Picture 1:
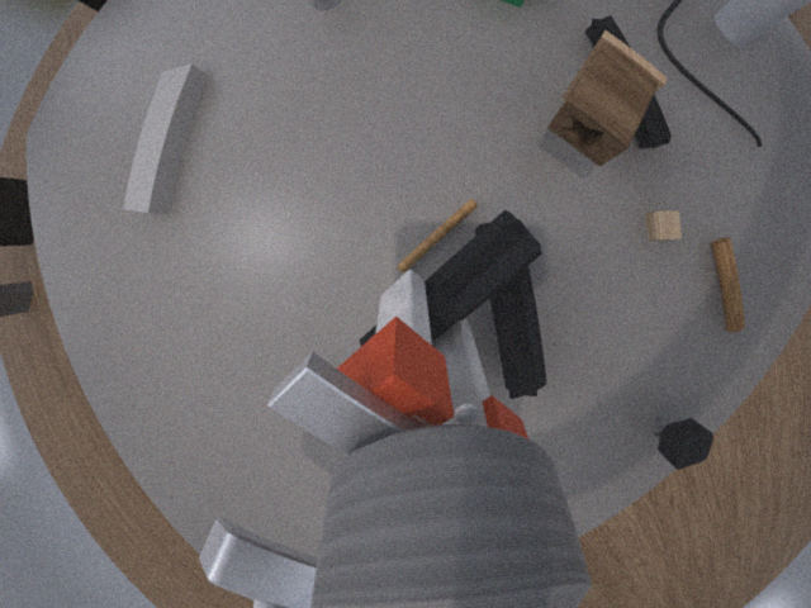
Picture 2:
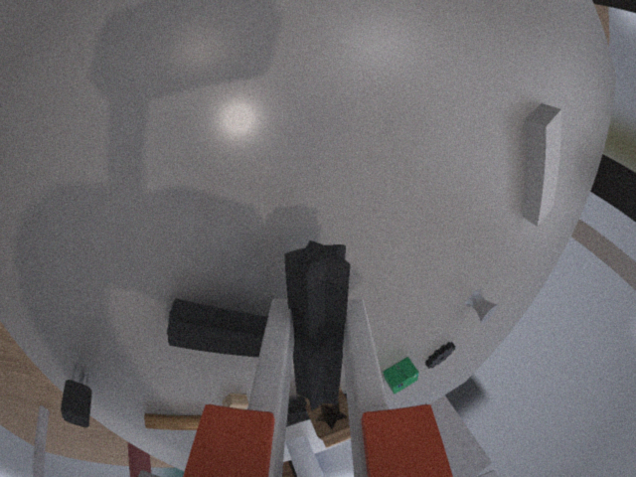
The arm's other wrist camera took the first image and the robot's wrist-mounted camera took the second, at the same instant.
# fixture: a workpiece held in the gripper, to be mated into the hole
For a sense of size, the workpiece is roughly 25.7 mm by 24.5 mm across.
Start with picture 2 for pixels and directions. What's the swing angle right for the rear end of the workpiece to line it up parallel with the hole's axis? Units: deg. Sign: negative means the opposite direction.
-9
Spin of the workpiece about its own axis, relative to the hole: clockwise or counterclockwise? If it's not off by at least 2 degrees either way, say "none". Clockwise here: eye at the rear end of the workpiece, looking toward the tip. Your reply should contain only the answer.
Clockwise
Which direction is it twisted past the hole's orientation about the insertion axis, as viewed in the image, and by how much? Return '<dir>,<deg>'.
clockwise,20
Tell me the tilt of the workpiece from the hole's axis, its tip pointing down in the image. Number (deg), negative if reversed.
+14
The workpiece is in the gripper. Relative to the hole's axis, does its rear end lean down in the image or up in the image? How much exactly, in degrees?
Up, 14 degrees
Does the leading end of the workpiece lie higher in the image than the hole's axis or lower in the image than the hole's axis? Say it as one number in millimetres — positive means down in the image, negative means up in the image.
0.0
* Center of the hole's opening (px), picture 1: (585, 136)
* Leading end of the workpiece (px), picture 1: (526, 230)
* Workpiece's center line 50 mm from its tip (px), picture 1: (442, 303)
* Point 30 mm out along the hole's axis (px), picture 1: (557, 183)
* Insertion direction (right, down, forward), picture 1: [0.55, -0.82, -0.17]
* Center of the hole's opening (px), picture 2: (330, 414)
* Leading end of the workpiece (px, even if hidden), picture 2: (318, 394)
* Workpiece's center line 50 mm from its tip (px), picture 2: (319, 341)
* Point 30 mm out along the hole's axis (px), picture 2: (325, 405)
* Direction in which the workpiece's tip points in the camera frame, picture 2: [0.00, 0.92, 0.39]
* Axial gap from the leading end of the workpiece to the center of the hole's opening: 56.5 mm
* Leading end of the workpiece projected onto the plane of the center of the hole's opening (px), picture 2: (330, 414)
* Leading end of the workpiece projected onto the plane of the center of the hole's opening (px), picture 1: (585, 136)
